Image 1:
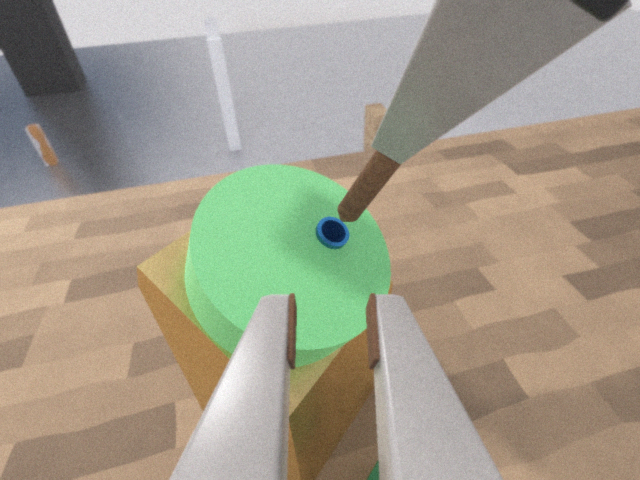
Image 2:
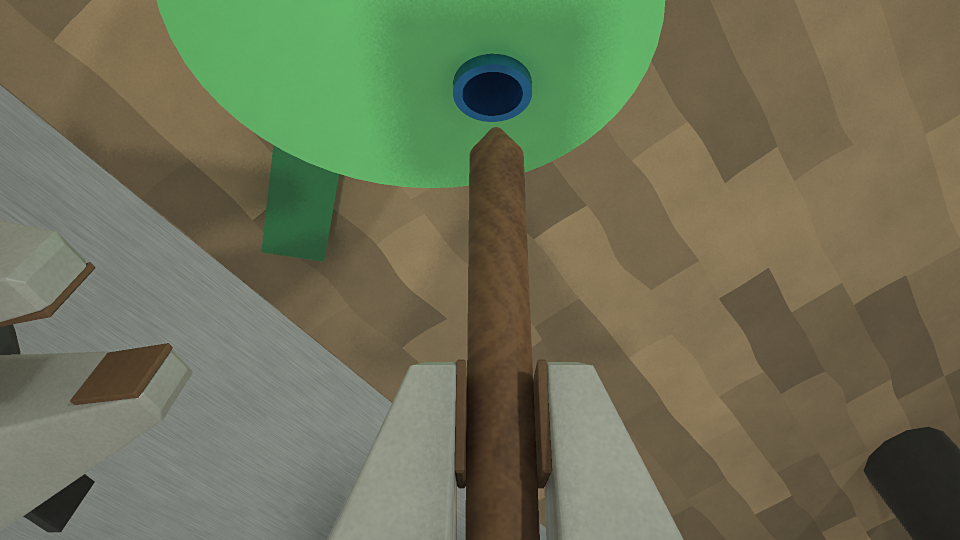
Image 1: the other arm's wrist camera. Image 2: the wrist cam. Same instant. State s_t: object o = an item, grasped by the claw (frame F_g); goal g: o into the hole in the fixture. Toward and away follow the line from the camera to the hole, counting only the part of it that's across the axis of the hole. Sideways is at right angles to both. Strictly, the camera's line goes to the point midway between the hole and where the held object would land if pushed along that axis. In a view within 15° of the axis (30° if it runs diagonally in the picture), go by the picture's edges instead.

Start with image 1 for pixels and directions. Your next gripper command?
It's lined up and straight, so guide it straight in.
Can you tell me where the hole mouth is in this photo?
(333, 231)
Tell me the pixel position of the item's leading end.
(342, 219)
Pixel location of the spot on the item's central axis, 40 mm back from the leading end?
(385, 161)
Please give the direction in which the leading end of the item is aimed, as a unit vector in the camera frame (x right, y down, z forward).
[-0.35, 0.50, 0.80]
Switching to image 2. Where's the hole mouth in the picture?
(492, 94)
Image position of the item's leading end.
(496, 131)
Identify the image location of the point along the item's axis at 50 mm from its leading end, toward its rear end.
(499, 369)
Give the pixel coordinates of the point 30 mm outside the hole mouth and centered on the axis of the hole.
(494, 215)
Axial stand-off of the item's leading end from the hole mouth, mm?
10 mm
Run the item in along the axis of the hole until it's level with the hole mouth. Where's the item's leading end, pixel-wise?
(495, 95)
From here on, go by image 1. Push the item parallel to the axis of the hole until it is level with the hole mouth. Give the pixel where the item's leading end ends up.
(334, 230)
